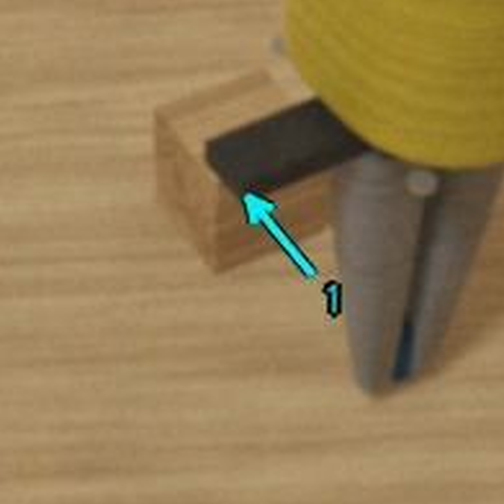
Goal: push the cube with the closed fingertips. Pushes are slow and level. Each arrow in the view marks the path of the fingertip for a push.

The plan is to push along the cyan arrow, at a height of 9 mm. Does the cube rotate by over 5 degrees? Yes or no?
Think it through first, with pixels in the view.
The push goes from (310, 272) to (249, 198).
In the view, it goes mostly up.
The center of mass is at (239, 171). Projected to the push's height, it's at (239, 186).
The push's line passes through the center of mass.
Pushing up, through the center of mass, slides it with almost no turn.
Answer: No
